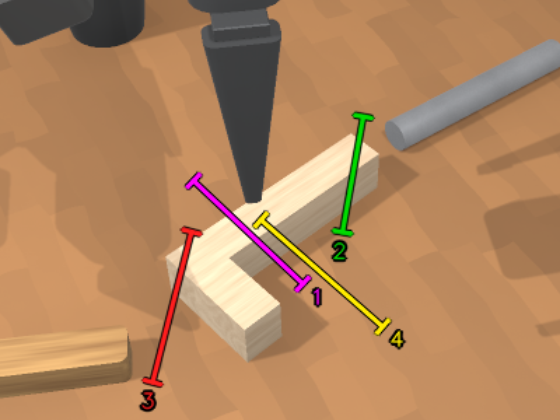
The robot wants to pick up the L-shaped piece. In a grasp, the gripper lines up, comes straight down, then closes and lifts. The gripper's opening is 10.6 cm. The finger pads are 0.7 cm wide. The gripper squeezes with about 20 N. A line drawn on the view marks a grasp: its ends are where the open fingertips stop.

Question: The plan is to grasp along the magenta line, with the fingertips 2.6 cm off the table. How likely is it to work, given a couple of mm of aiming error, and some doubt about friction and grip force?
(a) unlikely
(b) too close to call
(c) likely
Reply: c
